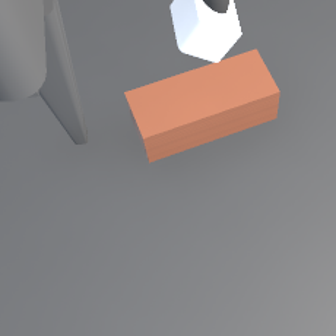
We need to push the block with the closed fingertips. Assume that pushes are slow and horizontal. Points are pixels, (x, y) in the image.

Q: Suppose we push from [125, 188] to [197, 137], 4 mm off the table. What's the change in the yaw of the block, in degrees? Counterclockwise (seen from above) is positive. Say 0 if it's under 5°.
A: -13
